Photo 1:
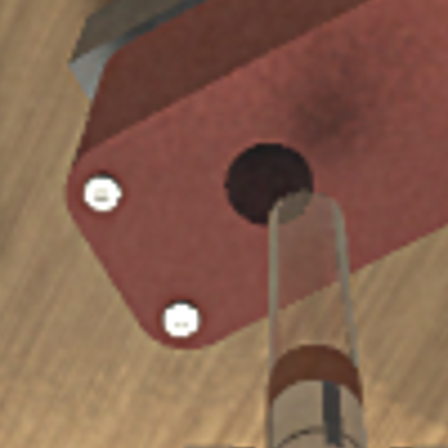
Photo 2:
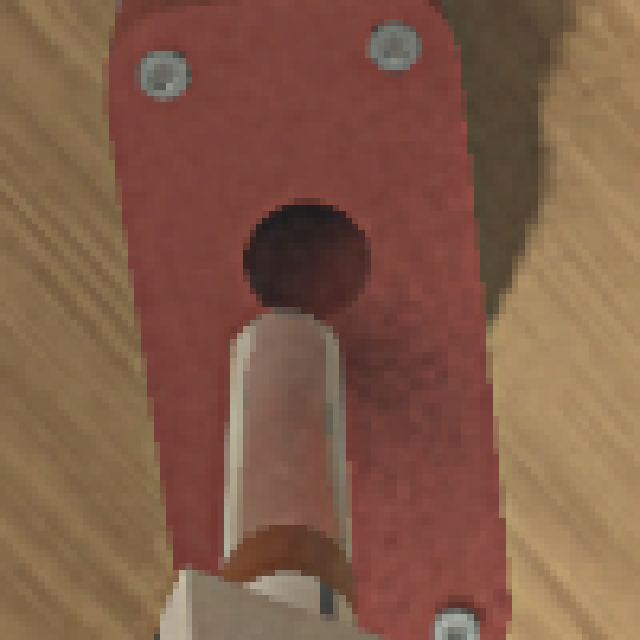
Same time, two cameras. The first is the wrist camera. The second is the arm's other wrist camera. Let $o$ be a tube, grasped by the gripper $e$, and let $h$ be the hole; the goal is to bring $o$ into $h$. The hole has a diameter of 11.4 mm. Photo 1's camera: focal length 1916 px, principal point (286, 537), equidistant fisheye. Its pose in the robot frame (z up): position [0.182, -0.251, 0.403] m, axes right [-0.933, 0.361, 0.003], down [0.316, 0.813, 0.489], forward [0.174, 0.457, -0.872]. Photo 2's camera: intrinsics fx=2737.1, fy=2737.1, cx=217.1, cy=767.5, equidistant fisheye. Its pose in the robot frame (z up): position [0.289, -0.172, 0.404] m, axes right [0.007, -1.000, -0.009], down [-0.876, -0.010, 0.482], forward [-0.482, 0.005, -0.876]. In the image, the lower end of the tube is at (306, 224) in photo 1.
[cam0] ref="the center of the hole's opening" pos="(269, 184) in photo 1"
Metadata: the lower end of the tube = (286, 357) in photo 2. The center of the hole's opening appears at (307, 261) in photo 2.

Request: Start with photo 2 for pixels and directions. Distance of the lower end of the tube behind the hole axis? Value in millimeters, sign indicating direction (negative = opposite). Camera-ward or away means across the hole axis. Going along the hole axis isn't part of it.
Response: 3.9

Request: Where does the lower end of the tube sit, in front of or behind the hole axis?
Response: Behind

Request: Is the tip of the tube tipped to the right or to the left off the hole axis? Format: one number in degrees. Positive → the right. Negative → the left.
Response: 1
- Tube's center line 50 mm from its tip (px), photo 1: (315, 405)
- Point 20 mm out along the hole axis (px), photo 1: (268, 239)
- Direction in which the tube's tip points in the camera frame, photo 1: [-0.01, -0.50, 0.87]
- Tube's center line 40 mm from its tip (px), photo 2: (287, 550)
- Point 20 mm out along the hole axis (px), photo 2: (312, 337)
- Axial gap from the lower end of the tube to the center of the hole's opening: 13.8 mm
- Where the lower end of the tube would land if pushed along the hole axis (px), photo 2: (284, 304)
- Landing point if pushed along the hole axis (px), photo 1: (305, 187)
